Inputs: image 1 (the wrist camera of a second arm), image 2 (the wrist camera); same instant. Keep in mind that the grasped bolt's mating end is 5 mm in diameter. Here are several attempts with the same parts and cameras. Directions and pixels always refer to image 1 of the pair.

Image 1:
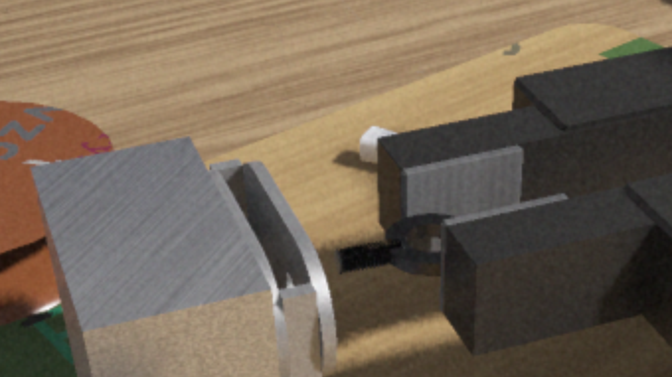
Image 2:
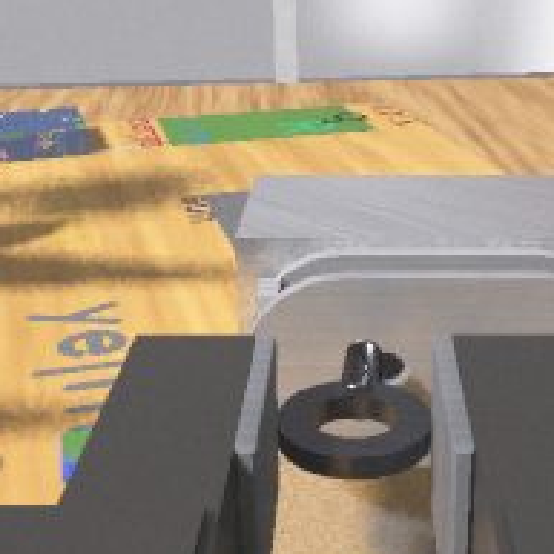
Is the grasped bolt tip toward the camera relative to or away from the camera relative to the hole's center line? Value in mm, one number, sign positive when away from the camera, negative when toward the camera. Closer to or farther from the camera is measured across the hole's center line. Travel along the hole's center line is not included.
-5.6
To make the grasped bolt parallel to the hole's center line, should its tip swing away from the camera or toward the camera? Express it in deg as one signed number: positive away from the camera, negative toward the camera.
-3
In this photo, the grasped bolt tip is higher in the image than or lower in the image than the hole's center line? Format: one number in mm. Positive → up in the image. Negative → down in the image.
2.6

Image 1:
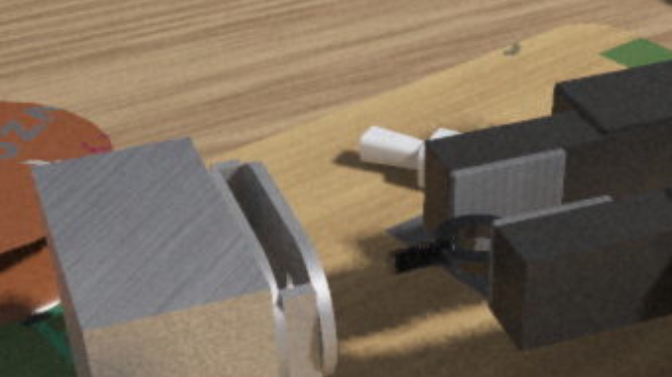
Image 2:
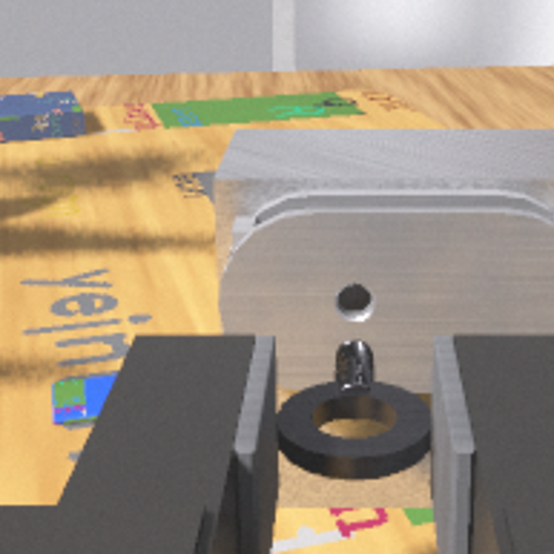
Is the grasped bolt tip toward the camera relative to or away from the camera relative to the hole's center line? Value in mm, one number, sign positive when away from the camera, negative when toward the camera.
0.0
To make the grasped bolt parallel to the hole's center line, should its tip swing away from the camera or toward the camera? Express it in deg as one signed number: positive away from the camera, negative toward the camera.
0
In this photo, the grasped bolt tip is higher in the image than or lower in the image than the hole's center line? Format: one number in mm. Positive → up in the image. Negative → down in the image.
0.0

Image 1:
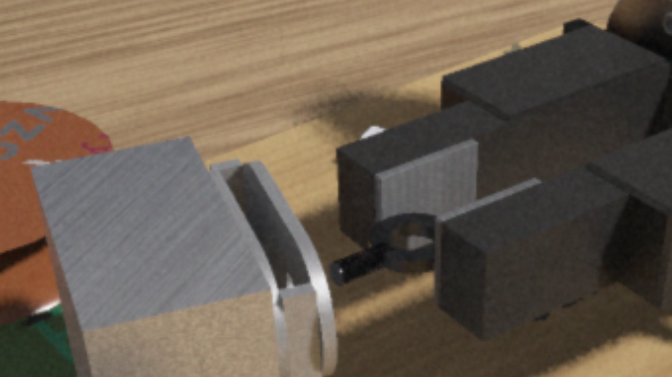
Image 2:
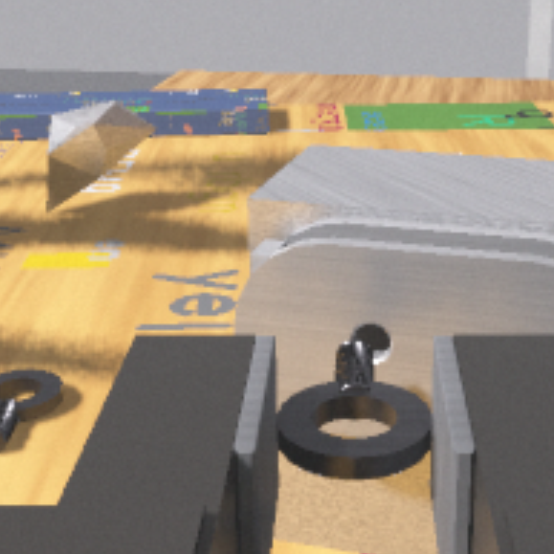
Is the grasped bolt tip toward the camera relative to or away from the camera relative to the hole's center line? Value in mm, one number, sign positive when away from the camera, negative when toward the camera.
-1.1
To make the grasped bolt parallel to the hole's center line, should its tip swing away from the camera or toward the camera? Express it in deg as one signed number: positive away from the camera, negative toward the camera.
12
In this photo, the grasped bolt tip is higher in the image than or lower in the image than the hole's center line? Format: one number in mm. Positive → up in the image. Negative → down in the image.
0.3
